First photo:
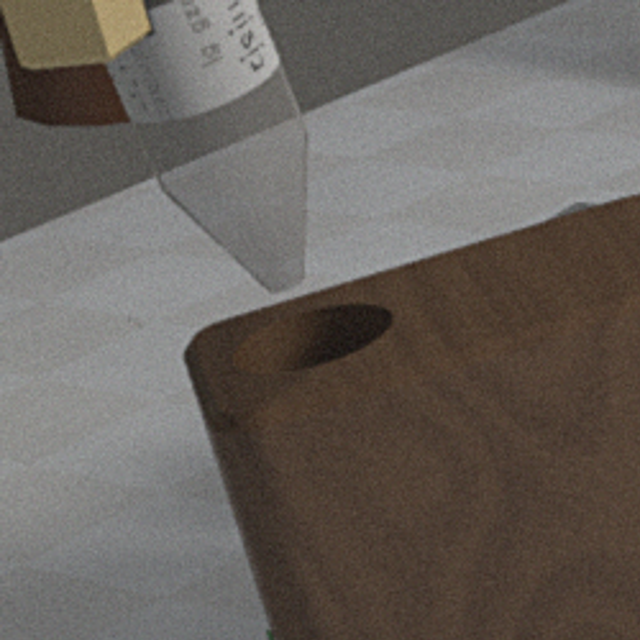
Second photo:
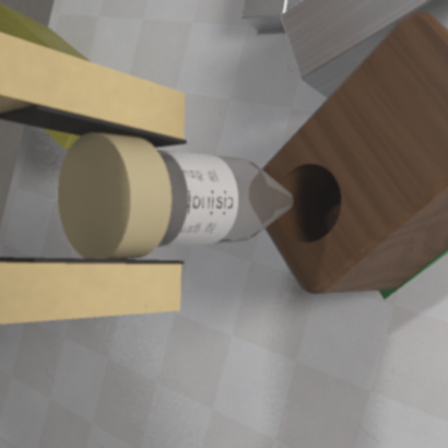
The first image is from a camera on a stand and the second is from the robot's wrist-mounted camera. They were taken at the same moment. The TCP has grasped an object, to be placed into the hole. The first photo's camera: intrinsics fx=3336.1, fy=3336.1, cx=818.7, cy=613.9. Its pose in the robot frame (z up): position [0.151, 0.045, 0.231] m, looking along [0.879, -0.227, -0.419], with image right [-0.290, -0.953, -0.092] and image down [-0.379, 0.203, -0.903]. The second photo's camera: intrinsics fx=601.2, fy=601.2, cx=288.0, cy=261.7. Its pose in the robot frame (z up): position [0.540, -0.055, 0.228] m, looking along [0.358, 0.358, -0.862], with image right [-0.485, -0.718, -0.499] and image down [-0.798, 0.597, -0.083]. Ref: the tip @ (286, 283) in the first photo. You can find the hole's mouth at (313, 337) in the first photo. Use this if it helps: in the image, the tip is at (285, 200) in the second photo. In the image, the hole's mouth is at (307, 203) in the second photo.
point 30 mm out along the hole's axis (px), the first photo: (255, 146)
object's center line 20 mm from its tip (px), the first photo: (234, 160)
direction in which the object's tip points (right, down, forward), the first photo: [0.29, 0.83, 0.48]
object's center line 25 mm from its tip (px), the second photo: (225, 199)
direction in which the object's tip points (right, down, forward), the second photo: [0.63, -0.07, 0.77]
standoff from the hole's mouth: 8.8 mm
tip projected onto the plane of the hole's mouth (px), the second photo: (302, 203)
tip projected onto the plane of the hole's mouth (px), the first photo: (302, 338)

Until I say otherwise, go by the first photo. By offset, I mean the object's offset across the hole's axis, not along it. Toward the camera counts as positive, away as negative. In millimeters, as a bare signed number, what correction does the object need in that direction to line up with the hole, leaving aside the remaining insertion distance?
1.0

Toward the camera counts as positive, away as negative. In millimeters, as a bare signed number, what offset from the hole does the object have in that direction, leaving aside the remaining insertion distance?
-1.0

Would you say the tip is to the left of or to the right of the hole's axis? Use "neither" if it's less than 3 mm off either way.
neither

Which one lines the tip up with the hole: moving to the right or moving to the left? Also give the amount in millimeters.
1.5 mm right

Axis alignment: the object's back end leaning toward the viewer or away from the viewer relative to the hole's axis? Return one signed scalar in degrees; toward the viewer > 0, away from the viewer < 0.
2

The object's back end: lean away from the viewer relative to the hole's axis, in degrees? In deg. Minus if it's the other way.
-2

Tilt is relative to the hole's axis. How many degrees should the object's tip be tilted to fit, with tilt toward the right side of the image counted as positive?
-5°

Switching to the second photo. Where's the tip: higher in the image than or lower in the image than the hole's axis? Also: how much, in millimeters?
0.3 mm lower
